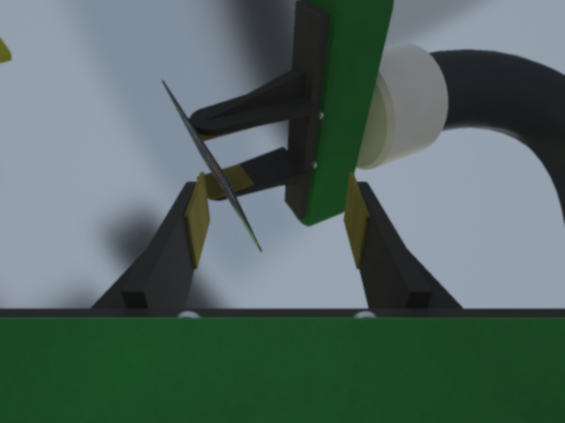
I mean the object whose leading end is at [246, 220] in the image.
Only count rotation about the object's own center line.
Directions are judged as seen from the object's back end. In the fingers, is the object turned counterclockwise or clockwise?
clockwise
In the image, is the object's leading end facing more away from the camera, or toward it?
toward
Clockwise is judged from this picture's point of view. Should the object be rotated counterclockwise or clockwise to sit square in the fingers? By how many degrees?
15.1 degrees clockwise
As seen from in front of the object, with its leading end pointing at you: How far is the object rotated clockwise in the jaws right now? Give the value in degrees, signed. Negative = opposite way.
-15.1
